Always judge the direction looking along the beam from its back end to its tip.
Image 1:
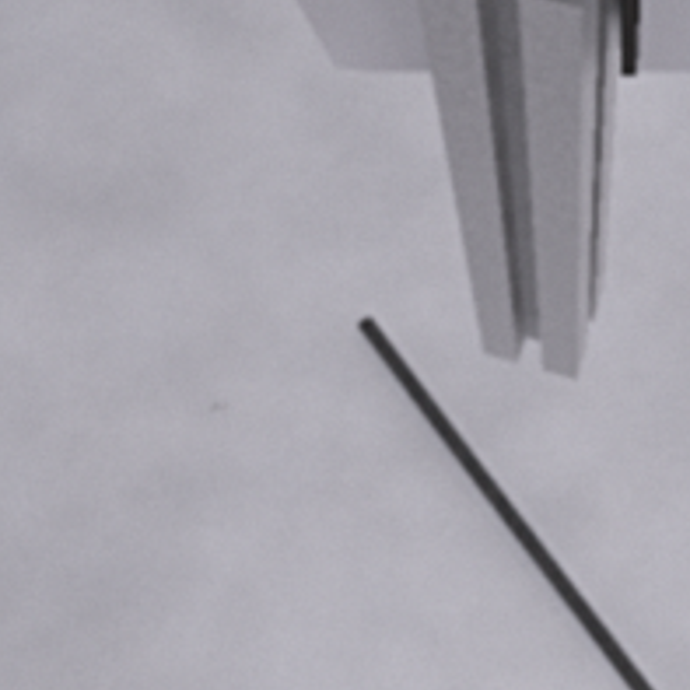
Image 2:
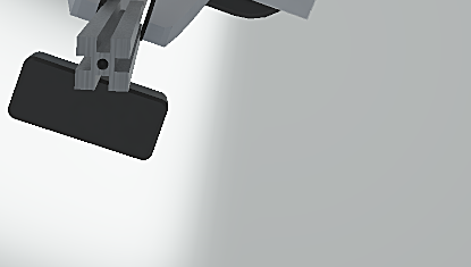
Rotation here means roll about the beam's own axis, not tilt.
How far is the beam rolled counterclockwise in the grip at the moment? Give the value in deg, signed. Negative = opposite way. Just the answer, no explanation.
-16
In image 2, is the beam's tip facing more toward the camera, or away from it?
Toward
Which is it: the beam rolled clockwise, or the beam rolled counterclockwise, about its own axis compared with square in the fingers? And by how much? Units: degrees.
Clockwise, 16 degrees
